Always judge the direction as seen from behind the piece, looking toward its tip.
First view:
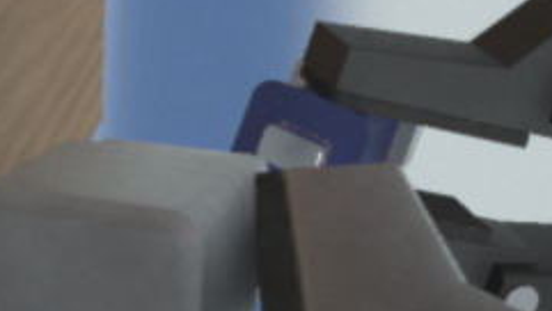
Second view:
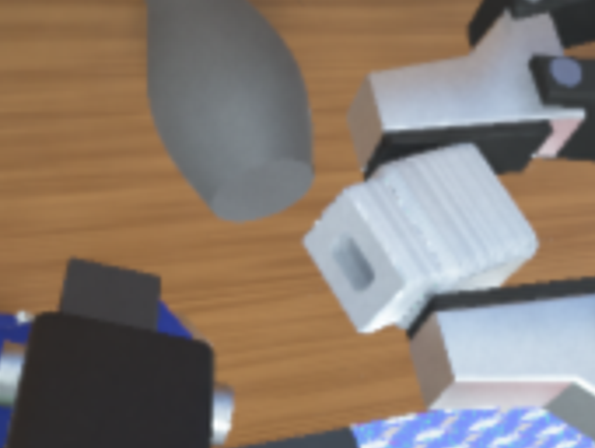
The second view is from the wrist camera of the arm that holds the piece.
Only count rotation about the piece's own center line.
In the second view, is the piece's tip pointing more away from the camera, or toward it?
away

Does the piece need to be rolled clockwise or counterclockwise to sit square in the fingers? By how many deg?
0°
